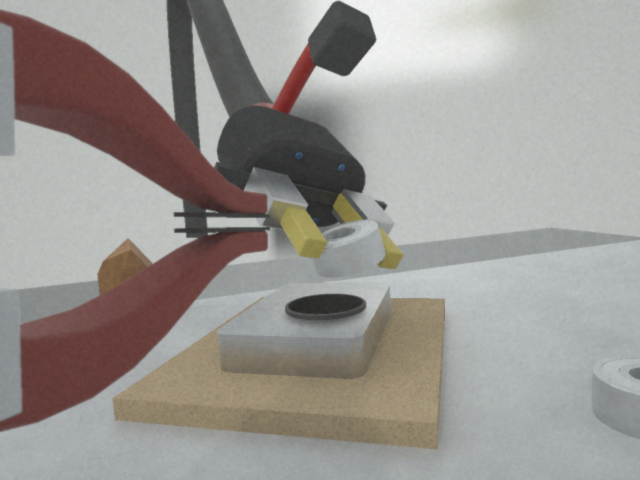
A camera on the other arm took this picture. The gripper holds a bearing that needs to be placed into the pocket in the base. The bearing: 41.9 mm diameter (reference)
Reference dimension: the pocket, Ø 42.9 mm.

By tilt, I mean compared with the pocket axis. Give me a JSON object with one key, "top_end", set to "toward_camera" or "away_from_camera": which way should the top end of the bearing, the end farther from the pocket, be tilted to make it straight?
{"top_end": "away_from_camera"}
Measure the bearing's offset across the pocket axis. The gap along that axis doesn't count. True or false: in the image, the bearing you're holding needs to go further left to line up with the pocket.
True
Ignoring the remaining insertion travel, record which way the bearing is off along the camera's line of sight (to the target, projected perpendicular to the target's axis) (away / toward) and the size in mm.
Away, 8.6 mm
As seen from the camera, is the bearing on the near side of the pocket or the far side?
far
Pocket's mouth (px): (325, 303)
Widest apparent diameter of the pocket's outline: 75 px
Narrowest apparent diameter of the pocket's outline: 20 px
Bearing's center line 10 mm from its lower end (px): (345, 245)
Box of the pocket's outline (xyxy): [288, 294, 362, 314]
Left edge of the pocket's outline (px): (288, 305)
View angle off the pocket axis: 75°
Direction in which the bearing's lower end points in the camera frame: [0.28, 0.92, 0.28]
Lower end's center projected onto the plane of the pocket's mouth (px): (352, 298)
